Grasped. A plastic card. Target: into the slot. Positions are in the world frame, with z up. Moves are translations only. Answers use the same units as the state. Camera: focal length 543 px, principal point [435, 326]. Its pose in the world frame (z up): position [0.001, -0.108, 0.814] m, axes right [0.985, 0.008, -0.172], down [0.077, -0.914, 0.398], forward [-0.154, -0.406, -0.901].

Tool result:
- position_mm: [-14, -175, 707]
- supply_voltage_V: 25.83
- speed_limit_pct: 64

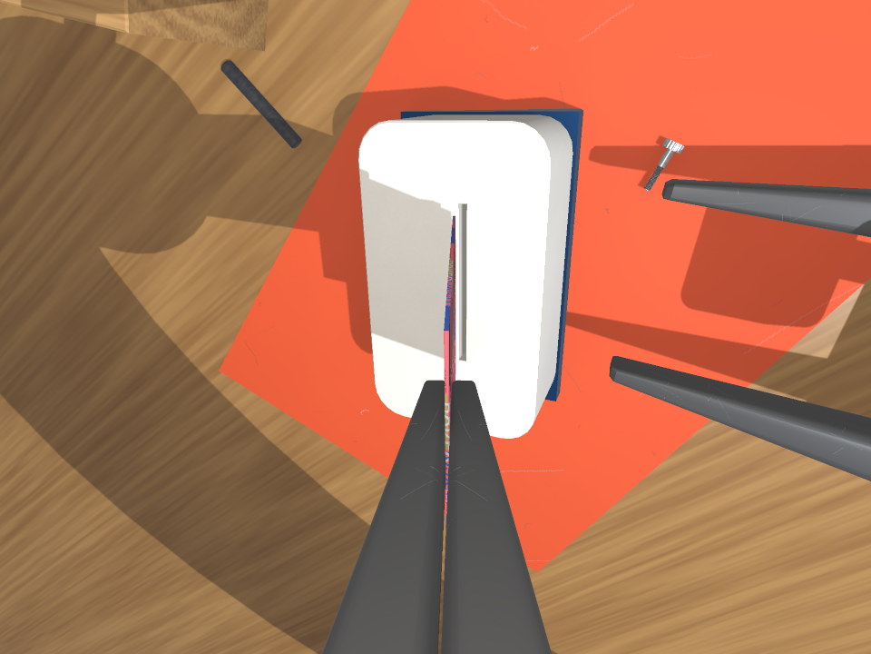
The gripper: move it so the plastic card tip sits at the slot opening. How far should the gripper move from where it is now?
[2, 2, -2]
